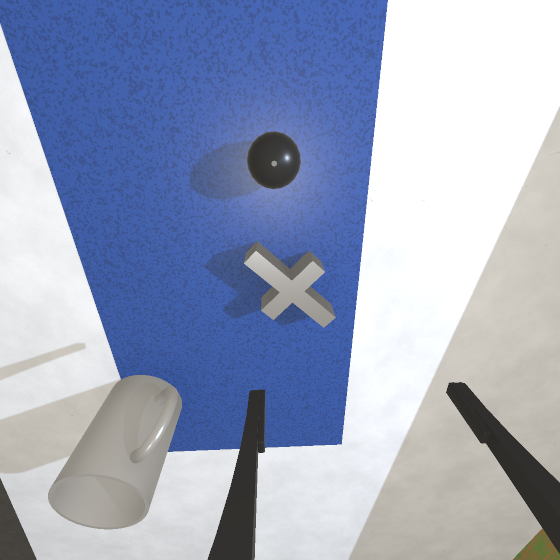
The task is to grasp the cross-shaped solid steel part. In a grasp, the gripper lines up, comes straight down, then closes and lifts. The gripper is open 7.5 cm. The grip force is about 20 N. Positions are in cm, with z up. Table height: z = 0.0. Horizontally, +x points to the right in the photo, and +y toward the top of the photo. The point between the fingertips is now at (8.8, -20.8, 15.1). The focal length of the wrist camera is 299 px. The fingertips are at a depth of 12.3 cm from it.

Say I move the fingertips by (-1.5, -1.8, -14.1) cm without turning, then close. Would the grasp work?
Yes

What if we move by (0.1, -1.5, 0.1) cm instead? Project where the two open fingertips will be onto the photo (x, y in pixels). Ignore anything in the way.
(268, 420) and (441, 413)

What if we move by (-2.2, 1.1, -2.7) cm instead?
(218, 332) and (376, 327)

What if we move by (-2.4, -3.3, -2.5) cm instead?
(221, 403) and (361, 397)
